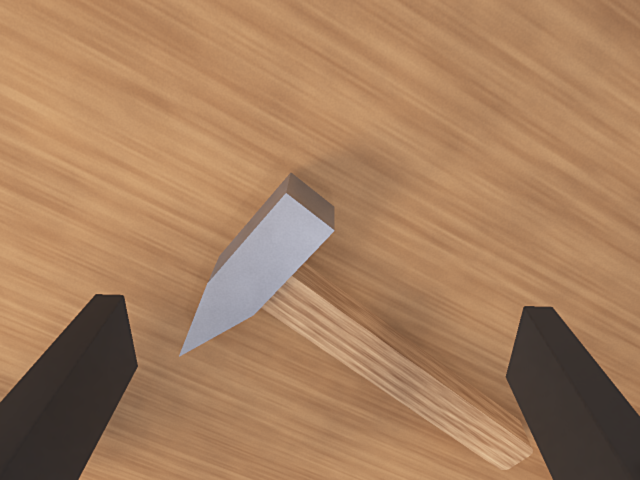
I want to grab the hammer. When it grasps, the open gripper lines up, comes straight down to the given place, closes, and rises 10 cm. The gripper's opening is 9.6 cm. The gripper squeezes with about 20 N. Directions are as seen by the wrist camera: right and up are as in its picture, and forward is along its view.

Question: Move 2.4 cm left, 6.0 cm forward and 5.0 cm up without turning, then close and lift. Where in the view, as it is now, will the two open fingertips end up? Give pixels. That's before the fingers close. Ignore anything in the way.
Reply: [130, 168] and [385, 175]

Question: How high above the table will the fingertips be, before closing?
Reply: 1.0 cm

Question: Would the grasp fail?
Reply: Yes.
